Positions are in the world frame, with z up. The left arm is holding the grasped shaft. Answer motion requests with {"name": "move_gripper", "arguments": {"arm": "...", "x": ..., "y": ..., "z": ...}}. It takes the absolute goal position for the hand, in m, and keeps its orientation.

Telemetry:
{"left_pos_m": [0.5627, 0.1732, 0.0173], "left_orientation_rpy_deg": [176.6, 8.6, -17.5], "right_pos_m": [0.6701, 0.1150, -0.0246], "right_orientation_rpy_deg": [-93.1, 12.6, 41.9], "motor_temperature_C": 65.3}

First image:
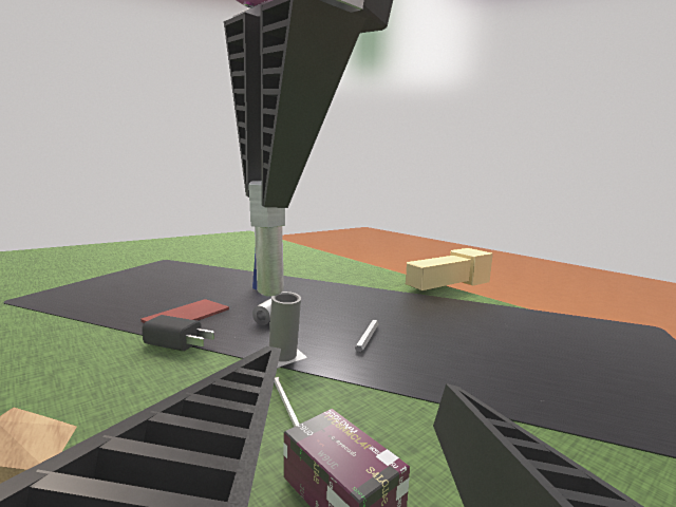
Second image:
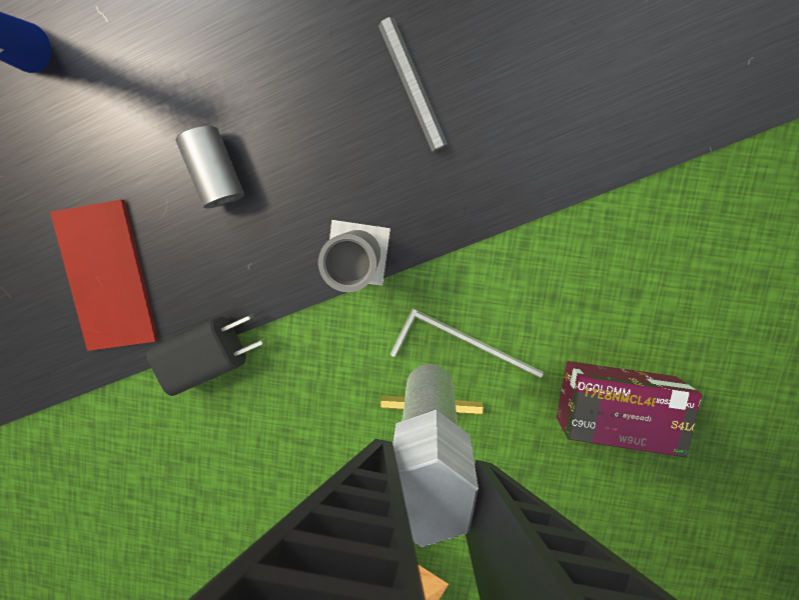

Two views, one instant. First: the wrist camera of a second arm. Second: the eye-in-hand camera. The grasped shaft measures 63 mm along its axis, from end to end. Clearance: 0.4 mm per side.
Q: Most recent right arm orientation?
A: [-93.1, 12.6, 41.9]
